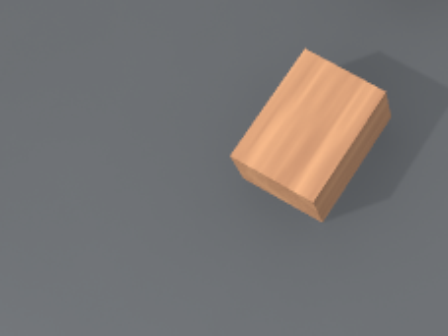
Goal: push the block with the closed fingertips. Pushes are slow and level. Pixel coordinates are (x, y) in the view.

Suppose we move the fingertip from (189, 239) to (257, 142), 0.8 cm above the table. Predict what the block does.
It slides, and turns clockwise by about 20° (seen from above).
